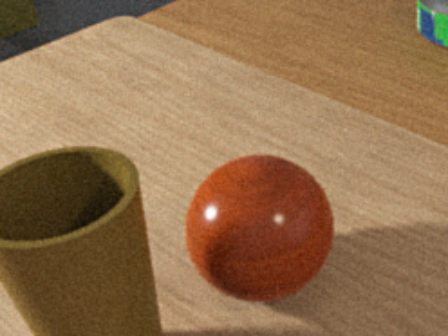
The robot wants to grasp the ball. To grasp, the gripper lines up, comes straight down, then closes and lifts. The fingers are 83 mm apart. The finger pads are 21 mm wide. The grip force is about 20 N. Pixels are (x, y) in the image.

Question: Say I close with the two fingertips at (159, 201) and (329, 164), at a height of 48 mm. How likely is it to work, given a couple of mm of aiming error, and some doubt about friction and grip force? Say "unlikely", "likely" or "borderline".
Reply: borderline
